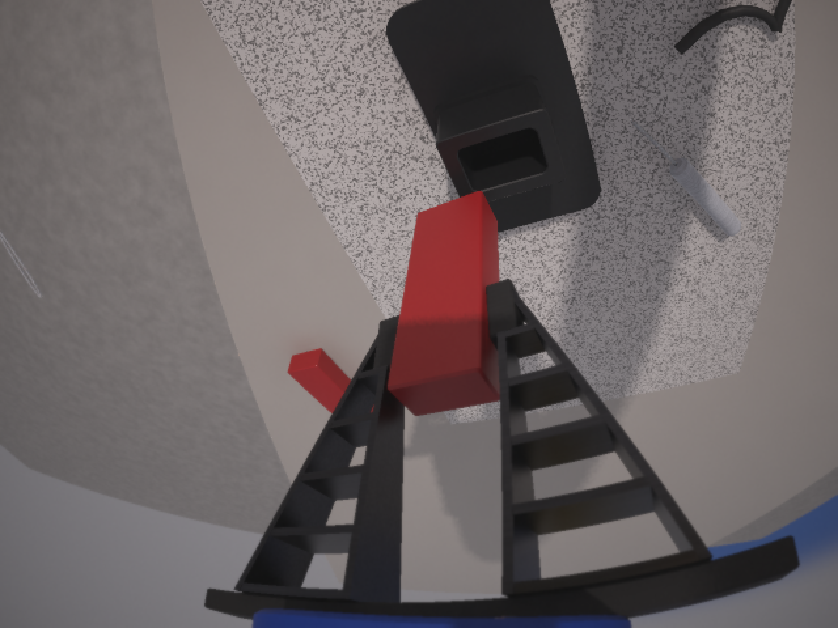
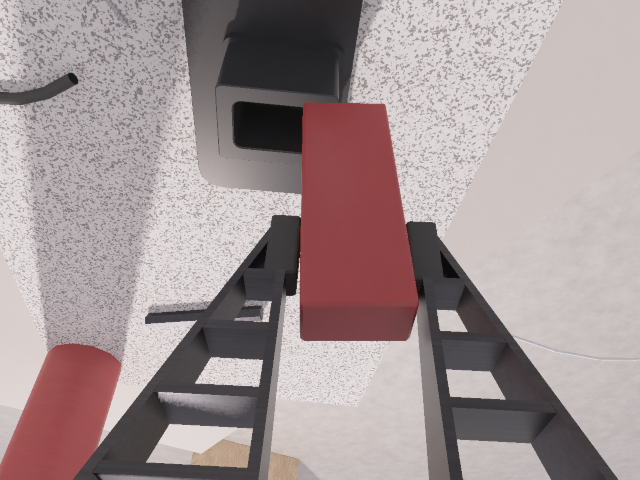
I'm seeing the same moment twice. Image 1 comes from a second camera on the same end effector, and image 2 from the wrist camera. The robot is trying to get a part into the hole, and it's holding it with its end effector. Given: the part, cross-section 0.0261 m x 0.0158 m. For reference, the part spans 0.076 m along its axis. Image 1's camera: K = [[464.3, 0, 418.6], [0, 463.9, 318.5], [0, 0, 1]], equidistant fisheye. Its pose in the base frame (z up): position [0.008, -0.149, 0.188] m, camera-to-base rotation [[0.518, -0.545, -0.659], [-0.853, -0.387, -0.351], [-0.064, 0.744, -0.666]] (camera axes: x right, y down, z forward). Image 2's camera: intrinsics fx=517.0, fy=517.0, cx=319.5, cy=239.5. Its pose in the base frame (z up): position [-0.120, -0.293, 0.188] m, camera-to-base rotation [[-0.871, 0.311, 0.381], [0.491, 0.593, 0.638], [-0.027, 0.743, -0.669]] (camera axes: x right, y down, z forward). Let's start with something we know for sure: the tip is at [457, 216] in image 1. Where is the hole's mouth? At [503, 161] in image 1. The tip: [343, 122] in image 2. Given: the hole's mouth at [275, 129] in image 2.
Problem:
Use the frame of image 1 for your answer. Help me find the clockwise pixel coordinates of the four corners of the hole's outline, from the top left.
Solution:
[455, 151], [535, 127], [549, 171], [473, 193]

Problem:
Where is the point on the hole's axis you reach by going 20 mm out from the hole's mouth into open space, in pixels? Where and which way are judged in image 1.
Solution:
[508, 190]

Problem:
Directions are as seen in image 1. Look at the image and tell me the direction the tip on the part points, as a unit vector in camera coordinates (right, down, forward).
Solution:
[0.10, -0.75, 0.65]

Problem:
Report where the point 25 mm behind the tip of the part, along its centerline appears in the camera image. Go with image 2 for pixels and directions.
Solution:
[346, 173]

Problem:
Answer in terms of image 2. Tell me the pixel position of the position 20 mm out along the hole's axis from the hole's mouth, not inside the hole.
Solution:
[270, 166]

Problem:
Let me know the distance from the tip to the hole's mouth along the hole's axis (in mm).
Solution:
9.0 mm

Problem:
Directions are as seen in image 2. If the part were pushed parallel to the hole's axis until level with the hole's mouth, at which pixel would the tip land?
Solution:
[343, 106]

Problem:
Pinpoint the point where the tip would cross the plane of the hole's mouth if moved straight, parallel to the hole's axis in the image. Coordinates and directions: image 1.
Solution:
[457, 203]

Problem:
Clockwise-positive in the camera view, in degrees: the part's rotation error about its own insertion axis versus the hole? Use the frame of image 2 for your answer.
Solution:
-4°

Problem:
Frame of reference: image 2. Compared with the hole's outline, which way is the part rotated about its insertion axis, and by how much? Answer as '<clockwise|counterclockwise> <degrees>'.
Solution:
counterclockwise 4

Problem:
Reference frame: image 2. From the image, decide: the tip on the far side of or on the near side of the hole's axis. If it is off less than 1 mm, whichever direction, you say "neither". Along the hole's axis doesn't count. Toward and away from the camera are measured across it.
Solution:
Near side

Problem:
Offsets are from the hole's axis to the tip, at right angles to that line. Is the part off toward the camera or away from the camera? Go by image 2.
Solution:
toward the camera

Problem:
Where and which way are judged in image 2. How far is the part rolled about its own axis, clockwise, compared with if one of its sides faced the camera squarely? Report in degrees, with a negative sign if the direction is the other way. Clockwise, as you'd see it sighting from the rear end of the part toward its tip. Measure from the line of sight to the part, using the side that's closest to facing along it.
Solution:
+6

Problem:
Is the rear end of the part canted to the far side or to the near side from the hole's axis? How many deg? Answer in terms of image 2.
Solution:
0°

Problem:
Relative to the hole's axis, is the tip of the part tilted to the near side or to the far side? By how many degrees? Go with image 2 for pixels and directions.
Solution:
0°

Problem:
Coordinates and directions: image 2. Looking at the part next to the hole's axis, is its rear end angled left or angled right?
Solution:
Right

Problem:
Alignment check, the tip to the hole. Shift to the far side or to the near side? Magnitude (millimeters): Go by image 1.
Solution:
Near side, 17.2 mm

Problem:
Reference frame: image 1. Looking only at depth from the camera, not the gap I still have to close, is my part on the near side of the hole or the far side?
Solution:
It's on the far side.

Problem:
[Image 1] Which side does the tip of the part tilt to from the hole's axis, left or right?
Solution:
Right

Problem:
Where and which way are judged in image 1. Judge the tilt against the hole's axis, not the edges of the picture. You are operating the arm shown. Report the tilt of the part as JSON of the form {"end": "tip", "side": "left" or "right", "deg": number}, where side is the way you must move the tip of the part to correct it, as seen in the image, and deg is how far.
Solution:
{"end": "tip", "side": "left", "deg": 2}
